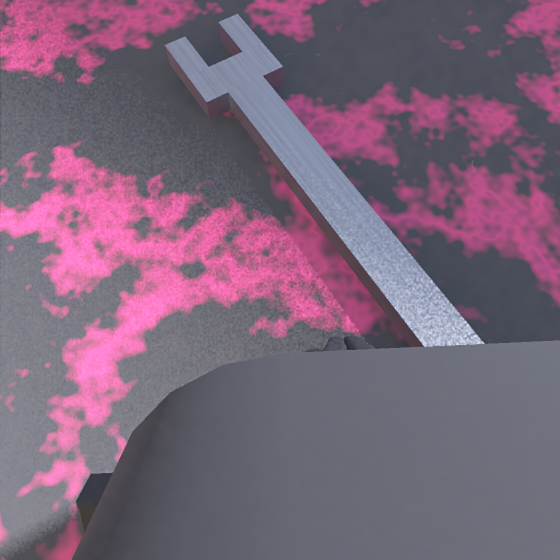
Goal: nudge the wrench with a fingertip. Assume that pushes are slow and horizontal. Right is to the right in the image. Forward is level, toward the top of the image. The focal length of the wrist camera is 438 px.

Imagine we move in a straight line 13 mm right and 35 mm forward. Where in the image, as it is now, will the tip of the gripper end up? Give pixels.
[380, 229]

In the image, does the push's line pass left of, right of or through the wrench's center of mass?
Right of it

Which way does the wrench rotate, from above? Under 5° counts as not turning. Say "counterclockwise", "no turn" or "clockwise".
counterclockwise
